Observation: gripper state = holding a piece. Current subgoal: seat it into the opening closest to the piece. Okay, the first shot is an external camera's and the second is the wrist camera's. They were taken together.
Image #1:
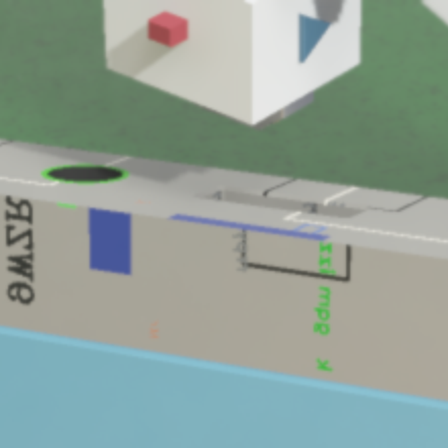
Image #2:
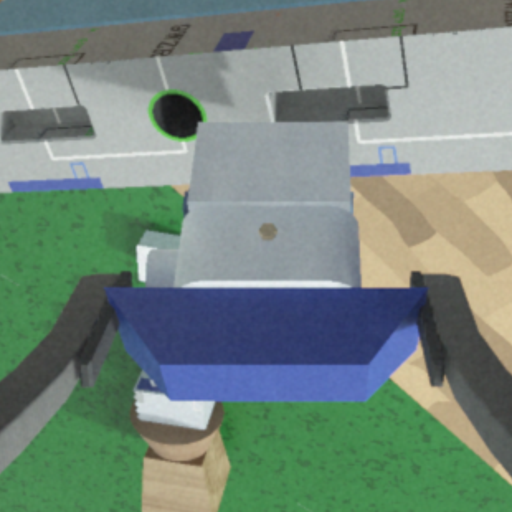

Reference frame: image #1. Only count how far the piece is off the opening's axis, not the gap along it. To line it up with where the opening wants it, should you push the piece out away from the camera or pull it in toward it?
Pull in
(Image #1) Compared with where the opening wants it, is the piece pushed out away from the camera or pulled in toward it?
Pushed out
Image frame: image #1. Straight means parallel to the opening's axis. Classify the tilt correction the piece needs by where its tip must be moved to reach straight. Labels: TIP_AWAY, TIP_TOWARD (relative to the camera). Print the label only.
TIP_TOWARD
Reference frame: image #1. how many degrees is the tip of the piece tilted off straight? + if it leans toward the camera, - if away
-17°
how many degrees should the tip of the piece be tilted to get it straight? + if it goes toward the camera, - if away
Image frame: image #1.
+17°
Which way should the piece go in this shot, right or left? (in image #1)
It should go right.
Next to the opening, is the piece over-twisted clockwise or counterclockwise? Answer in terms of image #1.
clockwise
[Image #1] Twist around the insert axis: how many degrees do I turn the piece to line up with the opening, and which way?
11°, counterclockwise
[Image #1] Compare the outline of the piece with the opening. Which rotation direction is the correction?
Counterclockwise
